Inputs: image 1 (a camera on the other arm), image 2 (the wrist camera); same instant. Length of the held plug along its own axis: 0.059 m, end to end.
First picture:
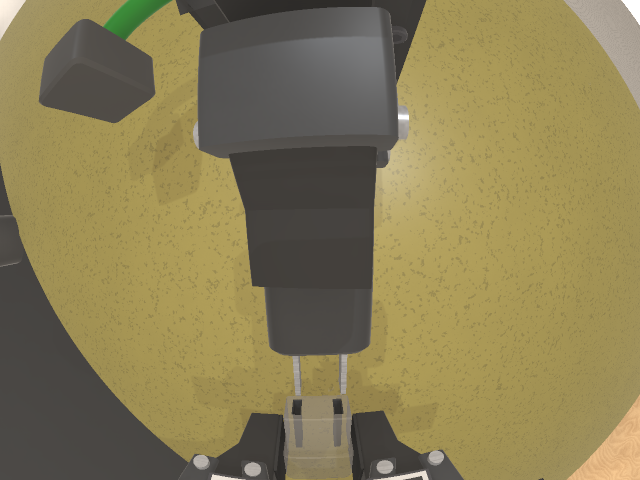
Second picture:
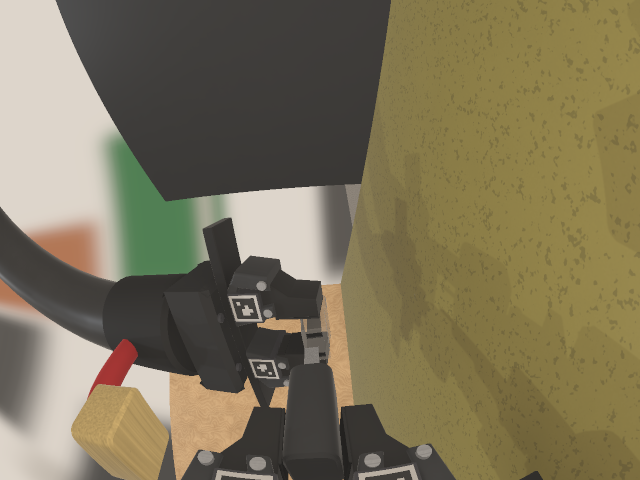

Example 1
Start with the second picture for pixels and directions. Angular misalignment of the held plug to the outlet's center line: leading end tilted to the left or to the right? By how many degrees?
1° right

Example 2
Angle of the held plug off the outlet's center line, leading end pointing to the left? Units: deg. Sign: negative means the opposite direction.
-1

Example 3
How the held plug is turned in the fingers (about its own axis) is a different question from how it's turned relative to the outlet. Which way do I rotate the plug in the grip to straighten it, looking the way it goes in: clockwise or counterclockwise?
clockwise

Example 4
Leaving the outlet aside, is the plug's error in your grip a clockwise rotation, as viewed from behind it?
No

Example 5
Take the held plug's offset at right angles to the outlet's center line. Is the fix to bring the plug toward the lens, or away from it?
Toward the lens, 1 mm.

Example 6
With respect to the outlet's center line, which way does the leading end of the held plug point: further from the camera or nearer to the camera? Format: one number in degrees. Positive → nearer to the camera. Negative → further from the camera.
0

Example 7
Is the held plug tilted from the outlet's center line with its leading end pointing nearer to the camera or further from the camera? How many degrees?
0°
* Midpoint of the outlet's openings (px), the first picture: [317, 406]
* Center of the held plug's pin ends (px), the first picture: [320, 389]
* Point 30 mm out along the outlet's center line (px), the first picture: [315, 322]
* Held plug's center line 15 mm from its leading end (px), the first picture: [319, 346]
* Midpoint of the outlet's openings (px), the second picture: [316, 345]
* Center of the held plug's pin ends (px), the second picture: [313, 358]
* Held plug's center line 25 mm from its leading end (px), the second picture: [314, 398]
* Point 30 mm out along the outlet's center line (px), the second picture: [318, 390]
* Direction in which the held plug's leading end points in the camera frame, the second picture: [-0.02, -0.27, 0.96]
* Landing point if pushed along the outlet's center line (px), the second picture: [313, 347]
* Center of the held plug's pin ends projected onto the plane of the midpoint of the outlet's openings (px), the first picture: [320, 409]
